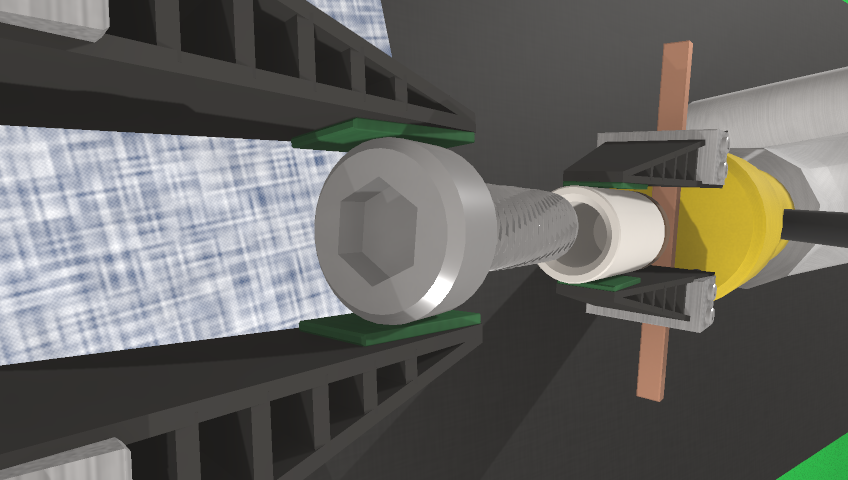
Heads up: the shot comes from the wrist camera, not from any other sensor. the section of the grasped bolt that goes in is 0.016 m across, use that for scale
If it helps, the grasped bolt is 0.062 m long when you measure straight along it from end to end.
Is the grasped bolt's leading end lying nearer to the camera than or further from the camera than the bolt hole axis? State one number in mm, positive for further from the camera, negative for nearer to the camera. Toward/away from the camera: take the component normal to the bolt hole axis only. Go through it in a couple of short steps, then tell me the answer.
Tip at (545, 226), bolt hole at (571, 234)
Gap along the axis ≈ 21.6 mm
Pushed straight in, it lands at (583, 224)
Its miss has a component of 13.2 px nearer to the camera
Scale that way ≈ 3.71 px/mm
Offset = 13.2 / 3.71 = 3.6 mm
Final answer: -3.6
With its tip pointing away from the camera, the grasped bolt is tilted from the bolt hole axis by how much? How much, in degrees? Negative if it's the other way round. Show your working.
If it were straight, the grasped bolt would be seen about 27° from end-on
It's seen about 20° from end-on
Its back end leans 27 - 20 = 7° nearer to the camera, so its tip points further from the camera
Final answer: 7
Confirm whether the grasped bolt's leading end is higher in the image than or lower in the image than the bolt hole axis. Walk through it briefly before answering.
Tip at (545, 226), bolt hole at (571, 234)
Gap along the axis ≈ 21.6 mm
Pushed straight in, it lands at (583, 224)
Its miss has a component of 9.4 px toward the top of the picture
Scale that way ≈ 3.89 px/mm
Offset = 9.4 / 3.89 = 2.4 mm
Final answer: Higher
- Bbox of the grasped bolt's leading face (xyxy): [515, 193, 577, 258]
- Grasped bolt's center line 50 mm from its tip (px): (425, 230)
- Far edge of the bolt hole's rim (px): (540, 236)
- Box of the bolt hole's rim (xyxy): [540, 201, 603, 267]
